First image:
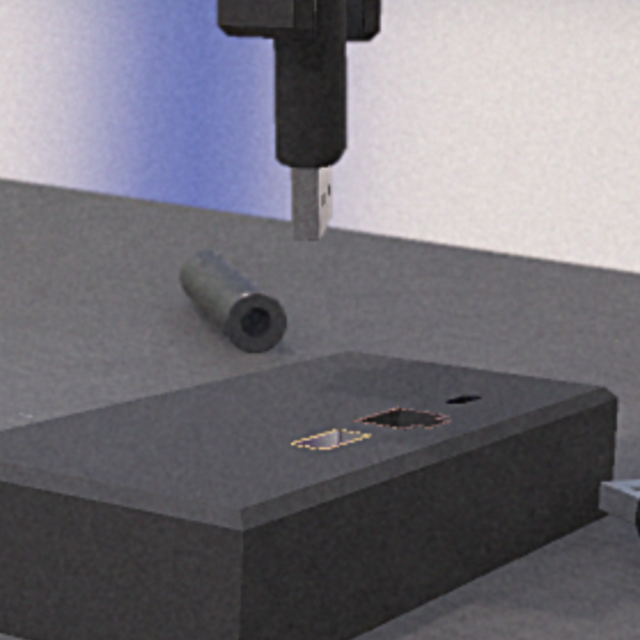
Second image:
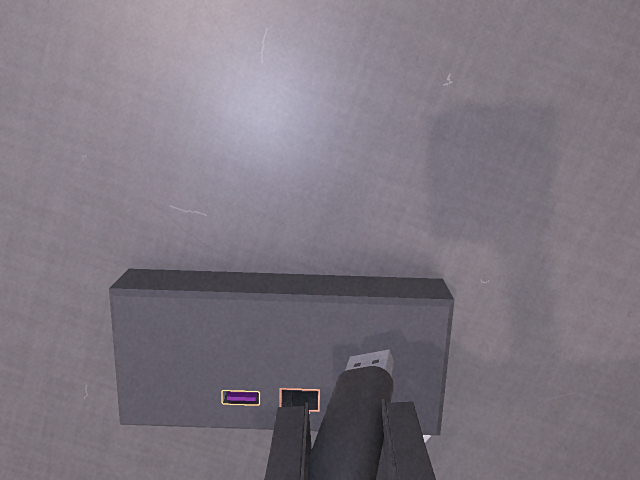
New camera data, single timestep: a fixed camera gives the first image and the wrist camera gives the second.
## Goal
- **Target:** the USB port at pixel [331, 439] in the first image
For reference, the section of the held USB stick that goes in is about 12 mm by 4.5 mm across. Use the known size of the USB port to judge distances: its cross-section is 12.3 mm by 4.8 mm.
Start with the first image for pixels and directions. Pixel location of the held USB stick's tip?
(312, 228)
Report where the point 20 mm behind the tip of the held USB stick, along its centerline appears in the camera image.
(311, 106)
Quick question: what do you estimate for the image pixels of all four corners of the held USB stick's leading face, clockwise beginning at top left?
(305, 216), (332, 218), (319, 241), (291, 240)
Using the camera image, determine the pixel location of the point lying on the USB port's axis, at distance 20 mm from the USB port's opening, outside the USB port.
(338, 292)
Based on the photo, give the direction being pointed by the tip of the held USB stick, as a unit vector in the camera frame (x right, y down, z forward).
[0.03, 0.94, 0.33]
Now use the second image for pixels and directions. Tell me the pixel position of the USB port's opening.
(240, 397)
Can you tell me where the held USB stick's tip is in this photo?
(371, 359)
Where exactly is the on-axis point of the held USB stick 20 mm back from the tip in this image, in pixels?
(360, 401)
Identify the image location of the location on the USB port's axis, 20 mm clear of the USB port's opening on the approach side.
(231, 434)
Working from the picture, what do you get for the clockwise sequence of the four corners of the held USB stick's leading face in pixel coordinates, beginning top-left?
(349, 356), (389, 348), (394, 362), (354, 369)
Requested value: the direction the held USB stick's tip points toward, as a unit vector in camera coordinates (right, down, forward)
[0.23, -0.33, 0.91]
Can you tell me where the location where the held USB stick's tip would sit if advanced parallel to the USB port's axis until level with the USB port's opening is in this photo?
(366, 324)
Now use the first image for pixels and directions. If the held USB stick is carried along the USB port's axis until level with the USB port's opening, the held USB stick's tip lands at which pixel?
(305, 374)
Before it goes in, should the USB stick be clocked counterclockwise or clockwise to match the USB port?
clockwise
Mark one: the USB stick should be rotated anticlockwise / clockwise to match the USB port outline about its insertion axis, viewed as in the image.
clockwise
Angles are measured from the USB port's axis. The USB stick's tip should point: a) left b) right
a
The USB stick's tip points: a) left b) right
b
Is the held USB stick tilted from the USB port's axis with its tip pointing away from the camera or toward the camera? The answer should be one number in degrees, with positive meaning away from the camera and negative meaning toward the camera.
12.6
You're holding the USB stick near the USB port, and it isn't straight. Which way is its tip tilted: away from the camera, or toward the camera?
away
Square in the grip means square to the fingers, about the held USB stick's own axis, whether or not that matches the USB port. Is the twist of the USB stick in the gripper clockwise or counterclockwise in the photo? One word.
counterclockwise
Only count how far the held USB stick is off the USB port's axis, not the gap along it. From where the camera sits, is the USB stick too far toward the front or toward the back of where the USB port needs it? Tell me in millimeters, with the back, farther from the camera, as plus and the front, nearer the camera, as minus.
+49.7 mm
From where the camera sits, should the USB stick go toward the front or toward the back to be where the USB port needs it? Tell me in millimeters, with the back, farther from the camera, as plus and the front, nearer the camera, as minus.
-49.7 mm
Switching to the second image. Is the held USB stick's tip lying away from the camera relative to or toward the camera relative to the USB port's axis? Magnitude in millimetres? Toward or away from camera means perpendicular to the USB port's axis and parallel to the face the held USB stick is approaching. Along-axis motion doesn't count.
toward, 30.9 mm
